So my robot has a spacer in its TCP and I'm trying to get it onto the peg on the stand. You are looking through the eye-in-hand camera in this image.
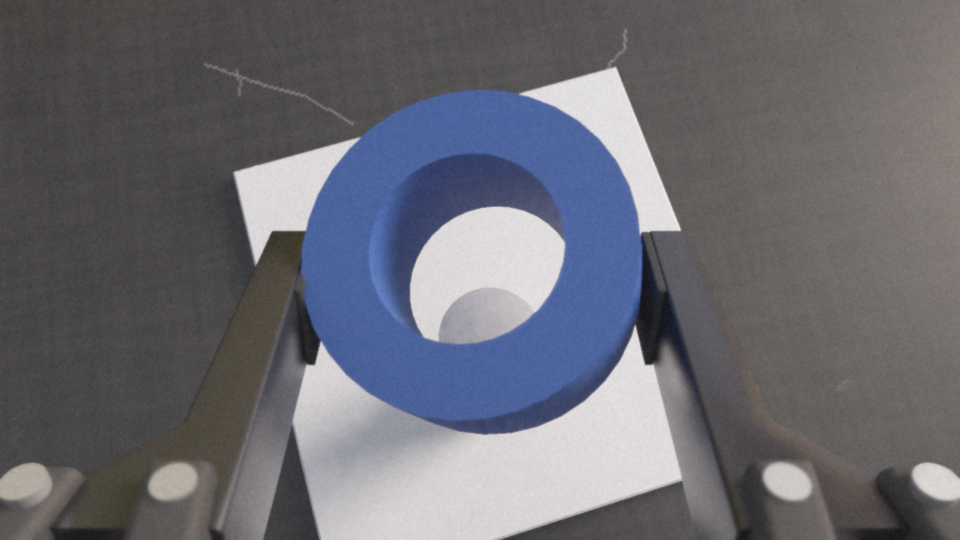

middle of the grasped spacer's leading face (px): (491, 286)
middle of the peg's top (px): (490, 337)
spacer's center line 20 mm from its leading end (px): (466, 247)
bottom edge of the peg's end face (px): (490, 388)
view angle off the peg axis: 11.8 deg
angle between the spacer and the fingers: 54.6 deg
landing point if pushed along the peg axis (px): (491, 296)
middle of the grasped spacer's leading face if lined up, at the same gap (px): (490, 328)
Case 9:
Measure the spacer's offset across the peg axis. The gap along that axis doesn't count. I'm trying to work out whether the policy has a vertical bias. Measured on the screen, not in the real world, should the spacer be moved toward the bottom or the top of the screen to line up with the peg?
Bottom
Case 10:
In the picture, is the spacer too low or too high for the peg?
It's too high in the picture.
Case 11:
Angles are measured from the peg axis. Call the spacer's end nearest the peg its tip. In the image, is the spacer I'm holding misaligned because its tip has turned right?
Yes
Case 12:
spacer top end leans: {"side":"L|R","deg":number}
{"side":"L","deg":11.0}
